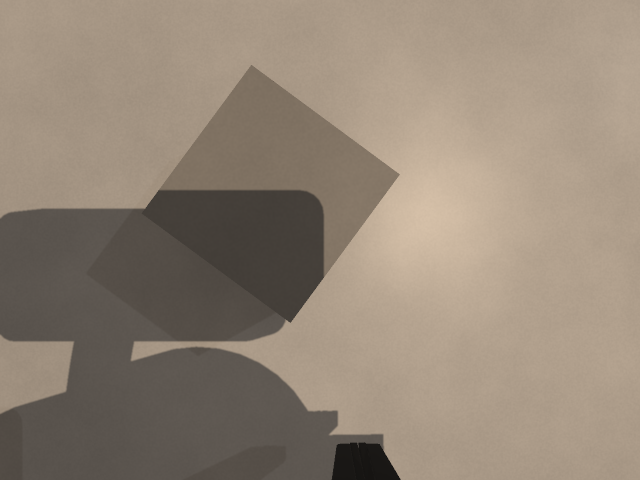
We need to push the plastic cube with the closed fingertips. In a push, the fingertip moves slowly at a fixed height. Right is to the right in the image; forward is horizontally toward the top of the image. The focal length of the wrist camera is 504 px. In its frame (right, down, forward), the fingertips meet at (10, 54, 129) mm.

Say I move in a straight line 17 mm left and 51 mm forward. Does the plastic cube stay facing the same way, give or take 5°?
No

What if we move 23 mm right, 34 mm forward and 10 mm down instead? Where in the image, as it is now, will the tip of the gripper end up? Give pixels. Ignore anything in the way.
(438, 313)

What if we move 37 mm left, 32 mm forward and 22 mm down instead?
(229, 314)

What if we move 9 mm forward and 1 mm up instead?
(357, 415)
